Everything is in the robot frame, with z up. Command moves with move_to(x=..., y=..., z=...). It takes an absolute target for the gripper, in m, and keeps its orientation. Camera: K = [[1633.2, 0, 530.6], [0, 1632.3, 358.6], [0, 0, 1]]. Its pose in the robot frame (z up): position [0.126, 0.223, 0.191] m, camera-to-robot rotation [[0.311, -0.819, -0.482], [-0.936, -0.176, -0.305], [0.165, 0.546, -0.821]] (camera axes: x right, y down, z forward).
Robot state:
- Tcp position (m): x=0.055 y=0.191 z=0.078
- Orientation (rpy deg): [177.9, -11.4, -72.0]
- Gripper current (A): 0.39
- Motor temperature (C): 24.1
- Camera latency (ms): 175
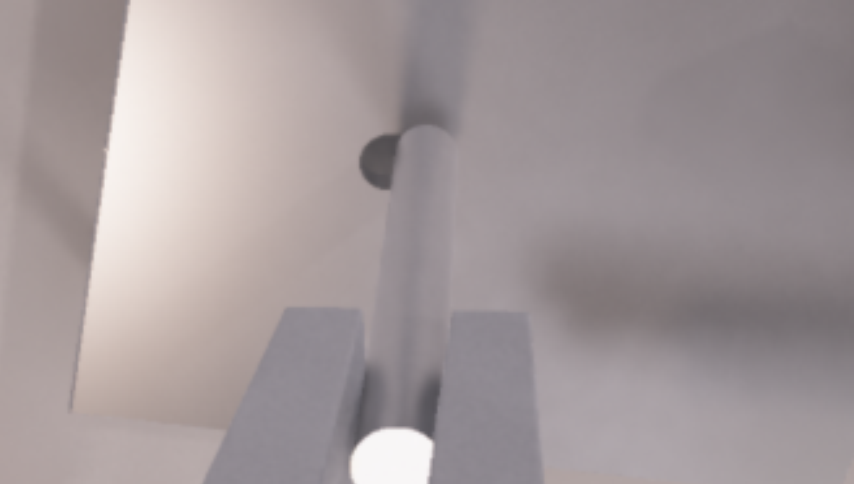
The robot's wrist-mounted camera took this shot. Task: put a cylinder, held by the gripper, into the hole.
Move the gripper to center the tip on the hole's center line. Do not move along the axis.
move_to(x=0.052, y=0.194, z=0.078)
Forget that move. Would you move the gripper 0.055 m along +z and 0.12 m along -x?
move_to(x=-0.065, y=0.191, z=0.133)
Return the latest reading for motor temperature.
24.1 C
